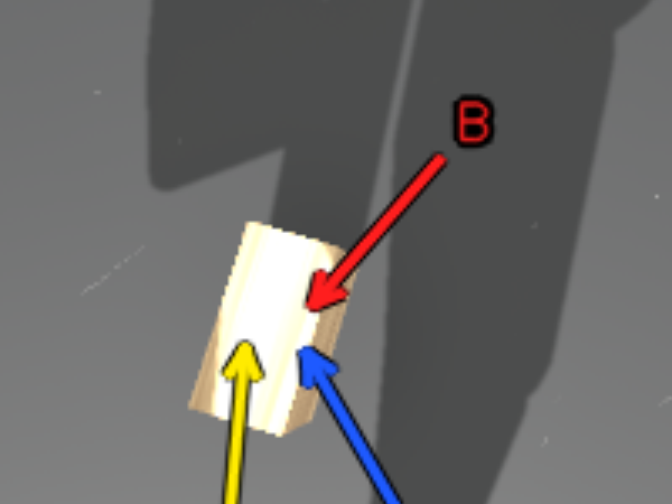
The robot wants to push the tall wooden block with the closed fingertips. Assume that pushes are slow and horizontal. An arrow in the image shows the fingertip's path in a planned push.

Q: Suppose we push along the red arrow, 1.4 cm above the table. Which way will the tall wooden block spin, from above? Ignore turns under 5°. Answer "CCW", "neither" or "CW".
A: neither
